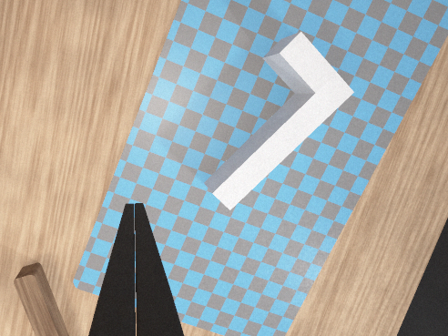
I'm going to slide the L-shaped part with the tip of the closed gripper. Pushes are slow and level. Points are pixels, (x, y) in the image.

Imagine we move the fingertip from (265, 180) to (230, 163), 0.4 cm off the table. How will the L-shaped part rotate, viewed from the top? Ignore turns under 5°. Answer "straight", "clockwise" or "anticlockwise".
clockwise
